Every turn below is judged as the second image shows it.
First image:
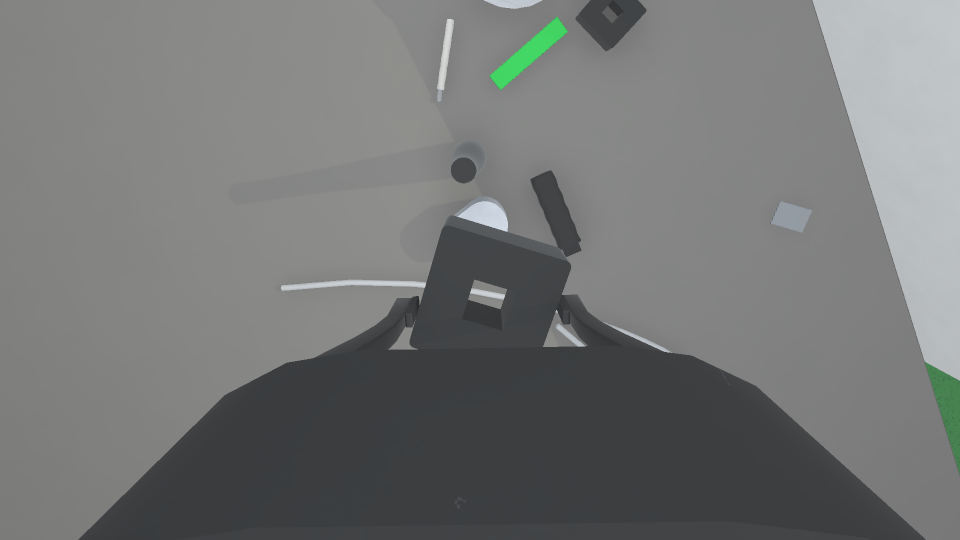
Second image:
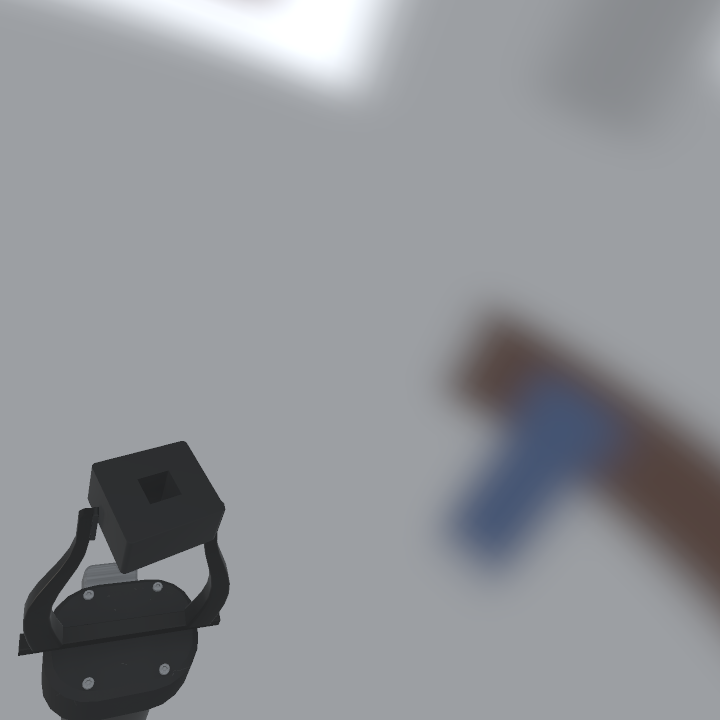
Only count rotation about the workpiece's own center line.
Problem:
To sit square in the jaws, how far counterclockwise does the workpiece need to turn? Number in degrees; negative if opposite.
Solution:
-18

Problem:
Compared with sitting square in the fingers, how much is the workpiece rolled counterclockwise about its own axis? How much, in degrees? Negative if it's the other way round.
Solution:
18
